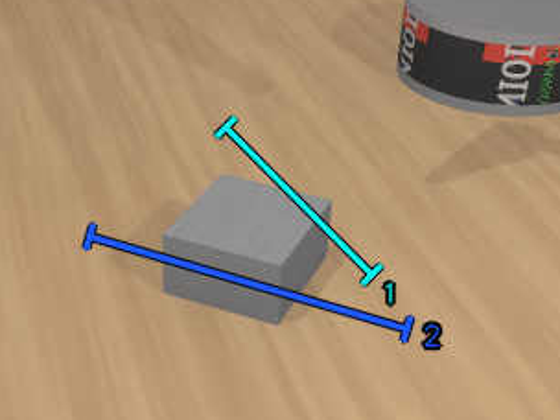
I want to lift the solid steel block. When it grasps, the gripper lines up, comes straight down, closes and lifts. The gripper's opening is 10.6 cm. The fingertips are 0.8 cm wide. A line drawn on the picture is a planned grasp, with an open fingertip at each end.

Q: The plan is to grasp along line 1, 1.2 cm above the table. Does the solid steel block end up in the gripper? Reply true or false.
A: false
